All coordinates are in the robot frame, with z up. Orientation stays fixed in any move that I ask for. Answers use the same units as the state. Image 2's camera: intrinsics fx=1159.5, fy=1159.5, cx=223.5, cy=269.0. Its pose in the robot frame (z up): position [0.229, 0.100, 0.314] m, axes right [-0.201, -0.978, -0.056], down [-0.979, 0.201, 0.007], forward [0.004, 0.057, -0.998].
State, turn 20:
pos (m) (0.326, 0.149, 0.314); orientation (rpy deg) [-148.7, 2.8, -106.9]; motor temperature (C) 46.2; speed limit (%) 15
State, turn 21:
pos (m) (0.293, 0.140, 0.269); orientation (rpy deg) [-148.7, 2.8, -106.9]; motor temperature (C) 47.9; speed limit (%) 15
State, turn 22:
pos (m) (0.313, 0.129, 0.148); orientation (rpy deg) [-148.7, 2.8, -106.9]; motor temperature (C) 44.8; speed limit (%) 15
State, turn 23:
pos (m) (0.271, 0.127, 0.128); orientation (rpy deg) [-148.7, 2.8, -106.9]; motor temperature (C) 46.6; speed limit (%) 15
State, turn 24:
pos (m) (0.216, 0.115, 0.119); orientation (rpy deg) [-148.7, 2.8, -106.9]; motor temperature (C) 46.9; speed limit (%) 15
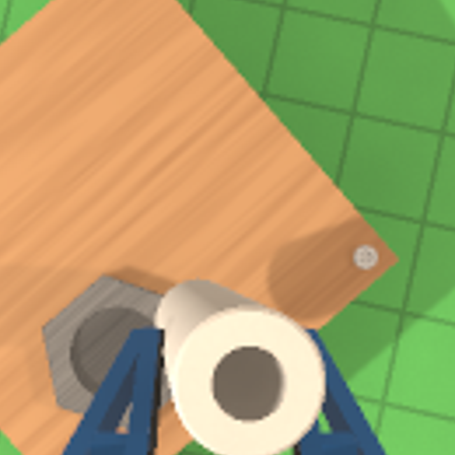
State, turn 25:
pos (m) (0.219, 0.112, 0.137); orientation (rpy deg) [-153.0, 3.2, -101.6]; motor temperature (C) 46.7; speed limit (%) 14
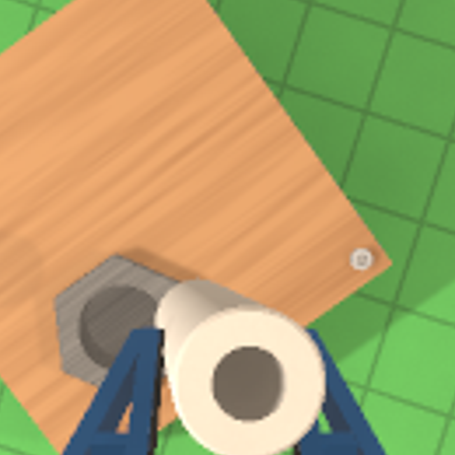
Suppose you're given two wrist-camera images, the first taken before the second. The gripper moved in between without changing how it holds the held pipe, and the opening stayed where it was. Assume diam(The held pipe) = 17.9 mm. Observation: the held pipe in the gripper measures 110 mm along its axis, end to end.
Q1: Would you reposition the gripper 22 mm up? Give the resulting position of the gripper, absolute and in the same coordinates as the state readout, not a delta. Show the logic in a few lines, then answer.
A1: Now at (0.219, 0.112, 0.137)
Move by (0.000, 0.000, 0.022)
x: 0.219 + 0.000 = 0.219
y: 0.112 + 0.000 = 0.112
z: 0.137 + 0.022 = 0.159
So: (0.219, 0.112, 0.159)
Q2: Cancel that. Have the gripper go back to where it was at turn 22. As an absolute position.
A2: (0.313, 0.129, 0.148)
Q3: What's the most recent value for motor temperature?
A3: 46.7 C
